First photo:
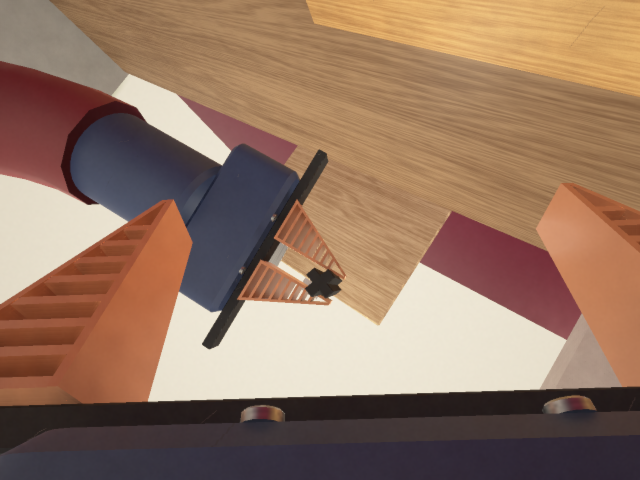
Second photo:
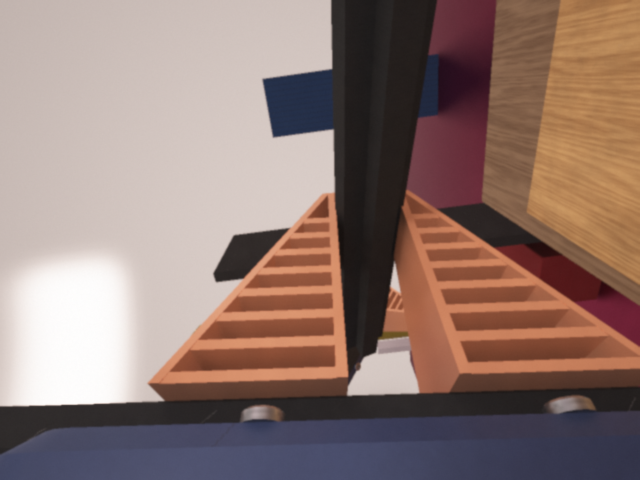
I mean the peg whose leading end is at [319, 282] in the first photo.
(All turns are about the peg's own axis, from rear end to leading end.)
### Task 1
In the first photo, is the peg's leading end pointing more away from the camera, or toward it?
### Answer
toward
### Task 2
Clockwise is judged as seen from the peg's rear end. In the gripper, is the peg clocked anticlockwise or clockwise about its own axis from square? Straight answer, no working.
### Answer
anticlockwise
